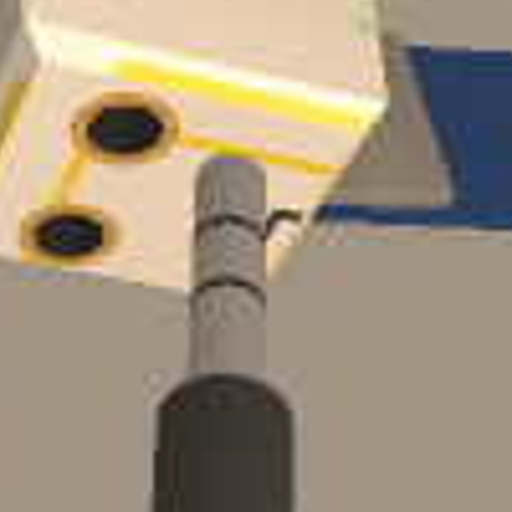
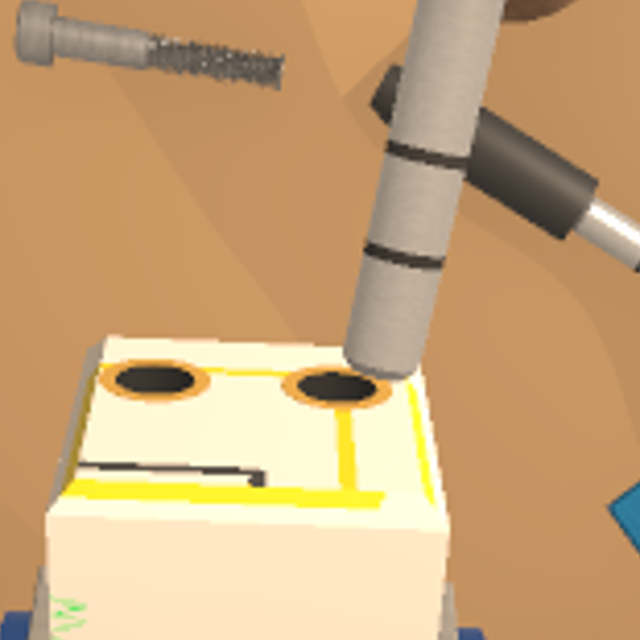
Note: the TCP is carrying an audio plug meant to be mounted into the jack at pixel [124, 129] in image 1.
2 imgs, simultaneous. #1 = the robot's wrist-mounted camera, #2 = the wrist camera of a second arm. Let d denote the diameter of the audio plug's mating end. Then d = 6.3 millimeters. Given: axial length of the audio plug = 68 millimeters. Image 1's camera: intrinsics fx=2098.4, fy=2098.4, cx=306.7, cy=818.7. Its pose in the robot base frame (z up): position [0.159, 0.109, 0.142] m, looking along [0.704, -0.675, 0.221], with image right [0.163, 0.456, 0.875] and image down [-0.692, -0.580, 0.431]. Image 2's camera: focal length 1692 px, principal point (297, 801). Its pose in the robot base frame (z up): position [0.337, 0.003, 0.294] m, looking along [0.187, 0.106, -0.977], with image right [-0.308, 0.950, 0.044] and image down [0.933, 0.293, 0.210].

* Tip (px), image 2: (377, 373)
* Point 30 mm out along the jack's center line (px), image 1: (147, 421)

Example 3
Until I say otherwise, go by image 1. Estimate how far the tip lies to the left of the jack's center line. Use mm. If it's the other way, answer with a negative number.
-9.1
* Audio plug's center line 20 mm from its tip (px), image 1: (227, 335)
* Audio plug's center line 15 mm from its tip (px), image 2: (420, 181)
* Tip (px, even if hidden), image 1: (231, 174)
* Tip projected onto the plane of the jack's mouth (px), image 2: (373, 429)
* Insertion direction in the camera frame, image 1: [-0.09, -0.93, 0.36]
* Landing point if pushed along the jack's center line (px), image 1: (227, 130)
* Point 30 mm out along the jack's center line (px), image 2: (361, 13)

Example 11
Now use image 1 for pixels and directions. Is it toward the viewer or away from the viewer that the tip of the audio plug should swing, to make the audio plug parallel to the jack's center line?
Toward

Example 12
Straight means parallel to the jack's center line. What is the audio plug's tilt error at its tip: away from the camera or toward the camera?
The tip is off by 12.3° away from the camera.

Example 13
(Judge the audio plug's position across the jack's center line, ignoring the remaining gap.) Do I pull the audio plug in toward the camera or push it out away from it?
Pull it in toward the camera, 1.1 mm.

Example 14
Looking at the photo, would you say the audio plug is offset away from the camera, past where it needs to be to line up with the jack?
Yes
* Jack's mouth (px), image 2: (337, 387)

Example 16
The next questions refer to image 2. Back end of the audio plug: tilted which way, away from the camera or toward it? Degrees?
Away from the camera, 10.4°

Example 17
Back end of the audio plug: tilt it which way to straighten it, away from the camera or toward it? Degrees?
Toward the camera, 10.4°
